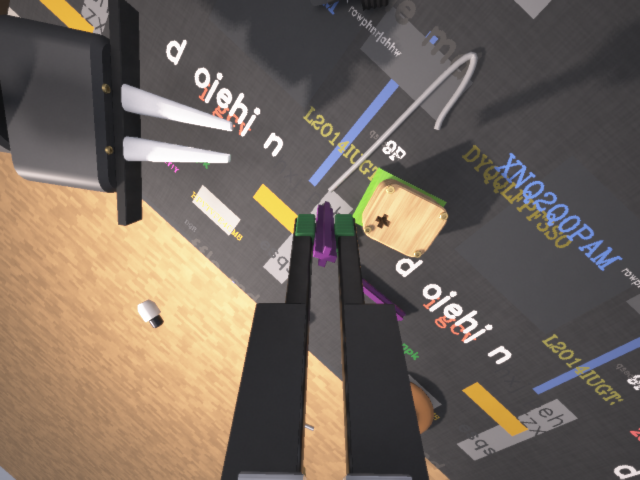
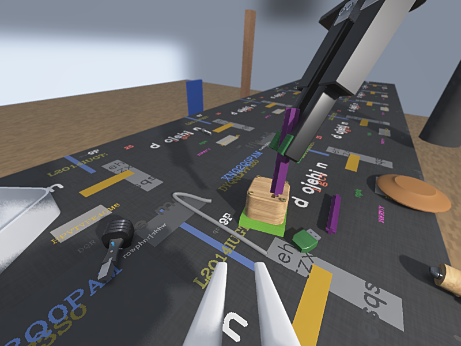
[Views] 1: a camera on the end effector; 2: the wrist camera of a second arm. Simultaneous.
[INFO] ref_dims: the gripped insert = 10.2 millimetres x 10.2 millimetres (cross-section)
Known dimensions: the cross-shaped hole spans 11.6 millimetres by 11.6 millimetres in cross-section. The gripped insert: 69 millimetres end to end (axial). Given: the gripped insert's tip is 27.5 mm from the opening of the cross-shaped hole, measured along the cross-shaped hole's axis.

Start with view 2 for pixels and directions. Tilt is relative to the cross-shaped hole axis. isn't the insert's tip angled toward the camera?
yes
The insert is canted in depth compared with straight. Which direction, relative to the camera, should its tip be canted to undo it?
Away from the camera
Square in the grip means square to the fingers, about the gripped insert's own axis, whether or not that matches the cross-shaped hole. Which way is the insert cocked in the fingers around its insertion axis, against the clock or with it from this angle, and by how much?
With the clock, 18°
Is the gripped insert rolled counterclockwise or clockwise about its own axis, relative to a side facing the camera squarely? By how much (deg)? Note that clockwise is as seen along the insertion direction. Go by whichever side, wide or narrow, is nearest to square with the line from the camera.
Unclear from this view: somewhere between 0° and 38° counterclockwise. I'd look again from closer, or from another side.
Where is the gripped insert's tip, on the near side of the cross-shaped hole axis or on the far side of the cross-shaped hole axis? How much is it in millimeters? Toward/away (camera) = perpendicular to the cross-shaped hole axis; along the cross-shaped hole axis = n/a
45 mm to the near side
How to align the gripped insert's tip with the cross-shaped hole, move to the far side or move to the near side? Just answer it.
far side
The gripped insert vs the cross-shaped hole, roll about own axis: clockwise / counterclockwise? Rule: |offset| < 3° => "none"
counterclockwise
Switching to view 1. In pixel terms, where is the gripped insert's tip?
x=325, y=208
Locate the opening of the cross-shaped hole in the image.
x=383, y=221
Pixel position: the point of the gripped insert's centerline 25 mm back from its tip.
x=324, y=221
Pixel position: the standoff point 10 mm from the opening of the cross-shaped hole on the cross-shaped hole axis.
x=384, y=225
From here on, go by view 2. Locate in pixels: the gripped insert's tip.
x=276, y=193
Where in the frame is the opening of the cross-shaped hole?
x=273, y=195
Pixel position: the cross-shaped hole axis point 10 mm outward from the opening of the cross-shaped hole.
x=274, y=187
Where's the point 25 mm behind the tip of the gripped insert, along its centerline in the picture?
x=281, y=165
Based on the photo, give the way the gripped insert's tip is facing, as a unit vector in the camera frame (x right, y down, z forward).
[-0.12, 0.95, 0.30]
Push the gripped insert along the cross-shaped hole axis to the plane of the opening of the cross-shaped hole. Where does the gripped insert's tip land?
x=270, y=219
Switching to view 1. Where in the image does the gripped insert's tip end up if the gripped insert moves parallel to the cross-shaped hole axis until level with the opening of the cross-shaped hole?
x=328, y=199
